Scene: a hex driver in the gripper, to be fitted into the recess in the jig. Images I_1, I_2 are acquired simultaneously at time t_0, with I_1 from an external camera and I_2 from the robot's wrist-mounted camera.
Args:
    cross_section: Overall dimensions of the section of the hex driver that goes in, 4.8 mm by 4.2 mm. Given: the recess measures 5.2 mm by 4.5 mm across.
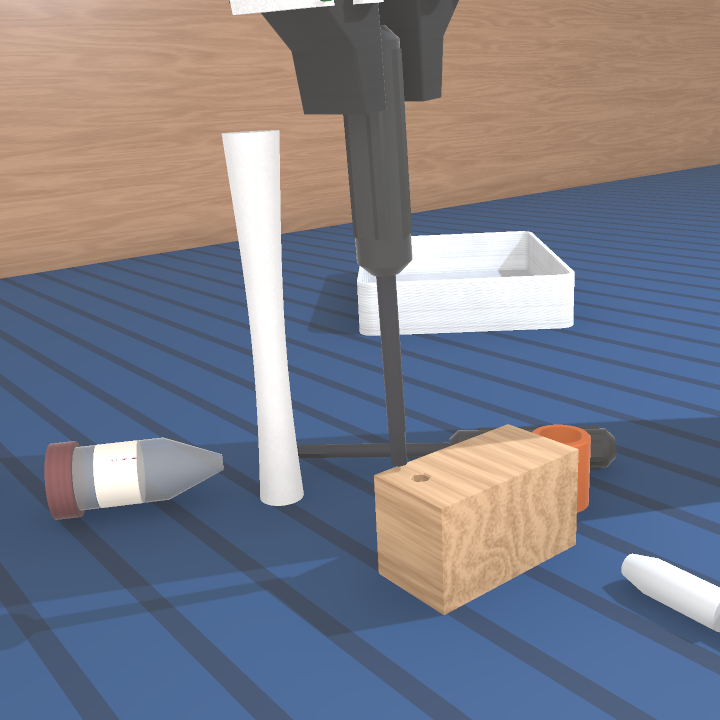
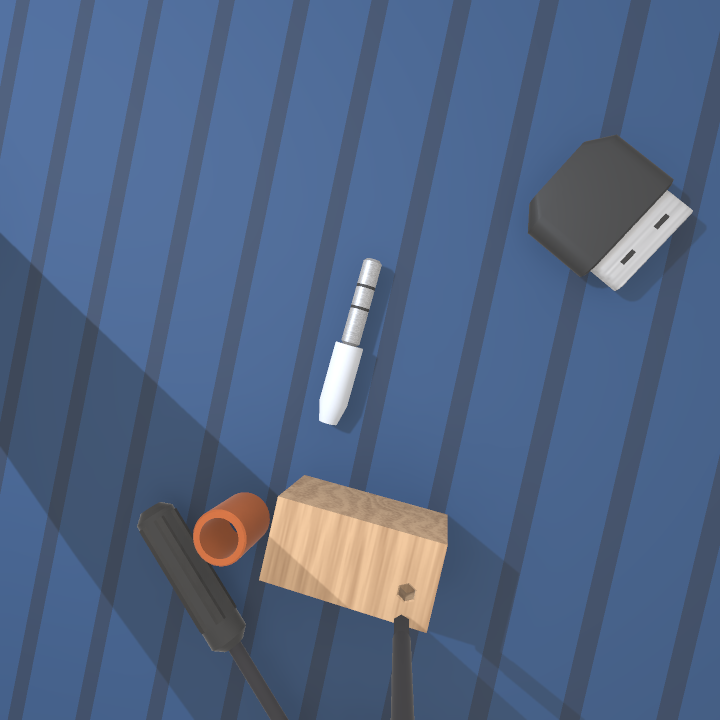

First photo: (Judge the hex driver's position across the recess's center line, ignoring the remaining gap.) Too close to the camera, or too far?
Too far.
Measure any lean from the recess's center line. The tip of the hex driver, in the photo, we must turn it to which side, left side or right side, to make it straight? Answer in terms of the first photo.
left
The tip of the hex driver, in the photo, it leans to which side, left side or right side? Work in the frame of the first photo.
right
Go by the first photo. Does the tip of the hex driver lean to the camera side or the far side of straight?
It leans to the far side, by 5°.
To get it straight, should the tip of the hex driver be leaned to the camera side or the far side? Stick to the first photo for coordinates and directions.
Lean it 5° to the camera side.
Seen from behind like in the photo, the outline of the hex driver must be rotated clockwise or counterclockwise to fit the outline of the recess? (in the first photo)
clockwise
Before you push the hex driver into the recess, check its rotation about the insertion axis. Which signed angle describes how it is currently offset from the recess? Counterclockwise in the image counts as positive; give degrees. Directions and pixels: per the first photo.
+14°
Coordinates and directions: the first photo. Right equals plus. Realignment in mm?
5.4 mm
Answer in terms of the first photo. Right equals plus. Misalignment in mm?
-5.4 mm
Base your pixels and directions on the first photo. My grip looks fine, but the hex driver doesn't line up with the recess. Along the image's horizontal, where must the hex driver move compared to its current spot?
To the right of it.
